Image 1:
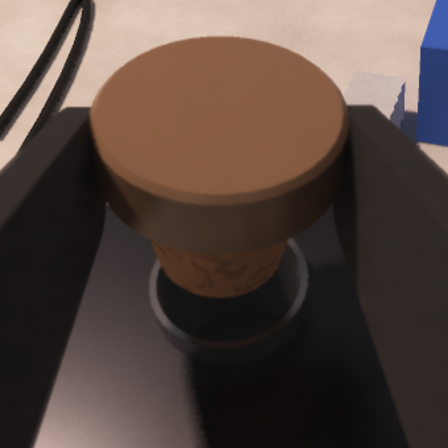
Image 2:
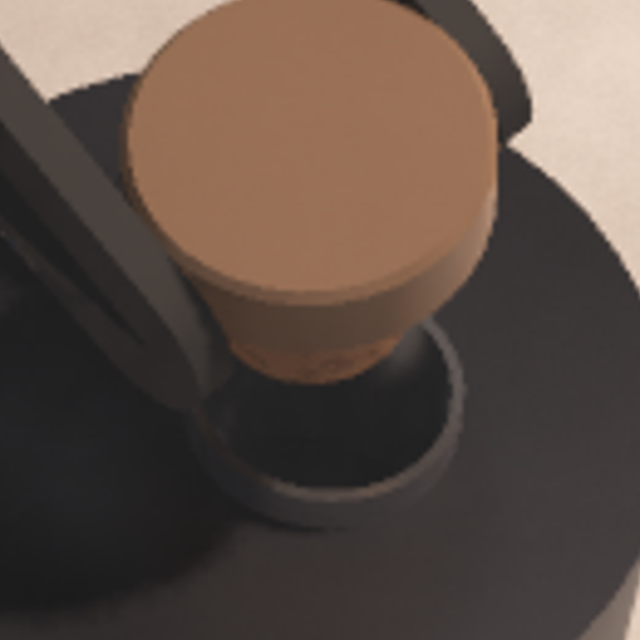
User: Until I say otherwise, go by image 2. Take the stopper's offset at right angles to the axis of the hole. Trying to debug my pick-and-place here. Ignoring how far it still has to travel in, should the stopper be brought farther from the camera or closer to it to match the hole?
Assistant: Closer

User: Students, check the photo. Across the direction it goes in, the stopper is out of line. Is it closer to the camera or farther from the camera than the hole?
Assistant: Farther

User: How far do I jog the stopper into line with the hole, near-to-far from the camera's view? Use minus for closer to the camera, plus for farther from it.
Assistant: -2 mm

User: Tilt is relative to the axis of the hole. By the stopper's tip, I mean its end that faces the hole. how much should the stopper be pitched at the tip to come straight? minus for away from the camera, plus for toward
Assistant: +6°

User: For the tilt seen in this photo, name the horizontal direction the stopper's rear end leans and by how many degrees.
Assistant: Left, 4°

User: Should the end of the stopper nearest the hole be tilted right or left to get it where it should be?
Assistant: left

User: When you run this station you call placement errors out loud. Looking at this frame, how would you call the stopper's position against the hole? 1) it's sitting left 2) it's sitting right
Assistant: 1

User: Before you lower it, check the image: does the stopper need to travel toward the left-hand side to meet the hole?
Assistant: No

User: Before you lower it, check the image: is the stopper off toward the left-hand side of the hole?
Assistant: Yes
